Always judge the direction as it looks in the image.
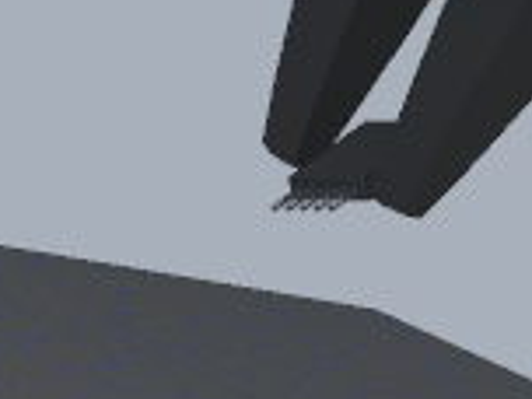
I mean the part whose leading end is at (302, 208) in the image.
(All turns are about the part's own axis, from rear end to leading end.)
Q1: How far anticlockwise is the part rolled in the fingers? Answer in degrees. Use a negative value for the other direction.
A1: 19.5

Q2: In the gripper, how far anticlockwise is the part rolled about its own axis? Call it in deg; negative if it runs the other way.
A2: 19.5
